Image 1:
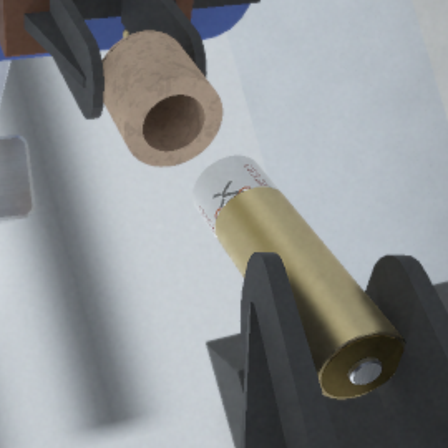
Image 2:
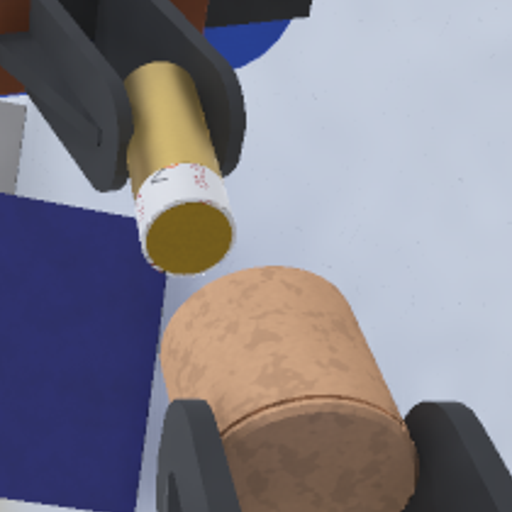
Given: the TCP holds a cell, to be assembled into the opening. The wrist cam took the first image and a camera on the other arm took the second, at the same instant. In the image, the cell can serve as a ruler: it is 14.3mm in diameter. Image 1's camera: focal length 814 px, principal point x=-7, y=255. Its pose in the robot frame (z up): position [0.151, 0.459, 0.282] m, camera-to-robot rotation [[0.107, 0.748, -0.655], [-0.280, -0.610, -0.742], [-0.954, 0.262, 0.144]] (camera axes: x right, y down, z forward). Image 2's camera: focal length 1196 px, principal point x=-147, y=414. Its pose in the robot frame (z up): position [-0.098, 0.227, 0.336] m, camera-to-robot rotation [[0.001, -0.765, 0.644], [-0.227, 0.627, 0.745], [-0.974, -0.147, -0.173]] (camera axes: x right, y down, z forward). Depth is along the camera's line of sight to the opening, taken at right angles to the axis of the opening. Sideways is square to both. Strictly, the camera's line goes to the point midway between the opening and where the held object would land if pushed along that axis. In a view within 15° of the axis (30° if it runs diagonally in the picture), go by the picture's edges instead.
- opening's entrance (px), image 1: x=173, y=123
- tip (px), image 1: x=226, y=185
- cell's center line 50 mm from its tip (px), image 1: x=362, y=367
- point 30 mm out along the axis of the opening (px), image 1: x=219, y=194
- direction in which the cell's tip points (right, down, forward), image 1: [-0.19, -0.61, 0.77]
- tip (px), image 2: x=188, y=239
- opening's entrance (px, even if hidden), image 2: x=256, y=345
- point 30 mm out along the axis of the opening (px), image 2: x=214, y=223
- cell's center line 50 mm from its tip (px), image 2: x=156, y=97
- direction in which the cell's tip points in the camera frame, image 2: [-0.09, 0.64, -0.76]
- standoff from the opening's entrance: 36.0 mm
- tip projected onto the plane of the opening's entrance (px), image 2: x=233, y=384
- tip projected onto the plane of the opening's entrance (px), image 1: x=168, y=100

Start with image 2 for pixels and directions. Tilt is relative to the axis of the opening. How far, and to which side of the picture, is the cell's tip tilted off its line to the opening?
2° to the left

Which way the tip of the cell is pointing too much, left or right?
It points too much to the left.

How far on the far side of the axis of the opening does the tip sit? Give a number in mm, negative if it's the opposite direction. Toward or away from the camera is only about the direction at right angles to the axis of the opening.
5.2

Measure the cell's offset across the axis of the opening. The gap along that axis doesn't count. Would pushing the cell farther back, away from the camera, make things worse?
Yes

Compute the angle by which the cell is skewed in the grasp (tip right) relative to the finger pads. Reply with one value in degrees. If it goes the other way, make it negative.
-15
